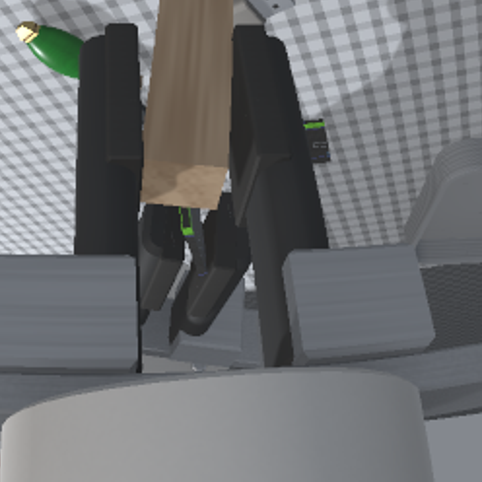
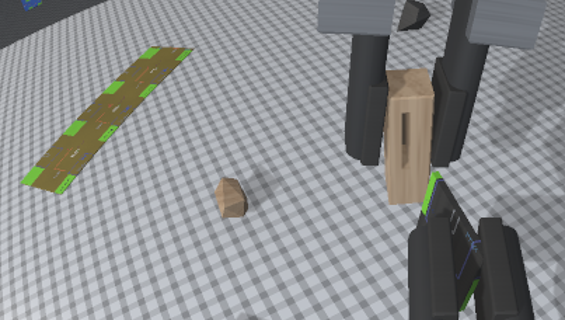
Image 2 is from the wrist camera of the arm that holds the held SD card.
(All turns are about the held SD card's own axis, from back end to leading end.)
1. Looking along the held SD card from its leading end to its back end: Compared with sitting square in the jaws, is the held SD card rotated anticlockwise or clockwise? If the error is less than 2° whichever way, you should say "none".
Anticlockwise
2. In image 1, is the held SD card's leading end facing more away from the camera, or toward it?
Toward
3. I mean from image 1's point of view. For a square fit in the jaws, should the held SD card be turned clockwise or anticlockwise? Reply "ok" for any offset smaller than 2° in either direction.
Clockwise
